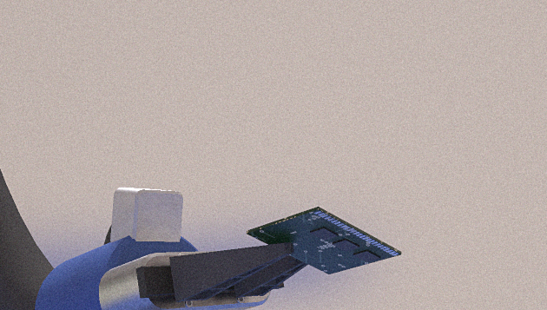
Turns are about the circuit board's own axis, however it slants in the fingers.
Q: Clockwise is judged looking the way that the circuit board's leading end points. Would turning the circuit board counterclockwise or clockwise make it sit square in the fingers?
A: clockwise

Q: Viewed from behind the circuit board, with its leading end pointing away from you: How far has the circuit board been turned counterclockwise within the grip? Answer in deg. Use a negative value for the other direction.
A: 23

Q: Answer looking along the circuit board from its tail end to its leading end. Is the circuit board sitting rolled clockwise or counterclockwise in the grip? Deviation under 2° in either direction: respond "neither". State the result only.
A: counterclockwise

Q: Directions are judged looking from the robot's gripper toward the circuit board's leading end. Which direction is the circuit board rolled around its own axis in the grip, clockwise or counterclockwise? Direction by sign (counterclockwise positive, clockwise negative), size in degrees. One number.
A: 23
